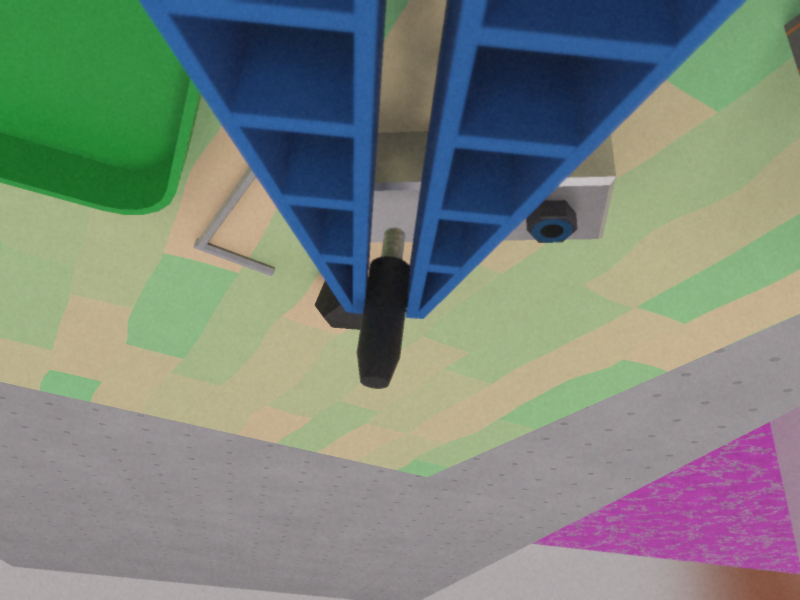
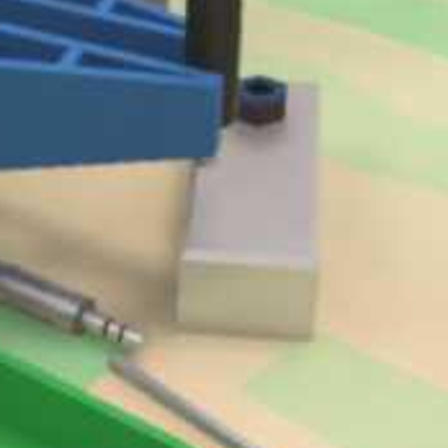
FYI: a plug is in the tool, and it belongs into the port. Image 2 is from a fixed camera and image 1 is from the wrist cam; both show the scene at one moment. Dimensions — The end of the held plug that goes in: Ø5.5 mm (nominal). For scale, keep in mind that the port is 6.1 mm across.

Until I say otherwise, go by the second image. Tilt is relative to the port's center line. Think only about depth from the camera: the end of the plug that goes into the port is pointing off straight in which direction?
Away from the camera
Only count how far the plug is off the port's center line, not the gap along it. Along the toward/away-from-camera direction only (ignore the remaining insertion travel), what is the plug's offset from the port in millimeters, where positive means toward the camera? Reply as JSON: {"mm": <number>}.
{"mm": 40}
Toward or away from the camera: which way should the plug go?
Away from the camera
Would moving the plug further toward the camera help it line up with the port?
No
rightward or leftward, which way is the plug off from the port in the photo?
leftward
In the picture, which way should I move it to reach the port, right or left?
right
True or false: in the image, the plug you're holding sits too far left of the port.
True
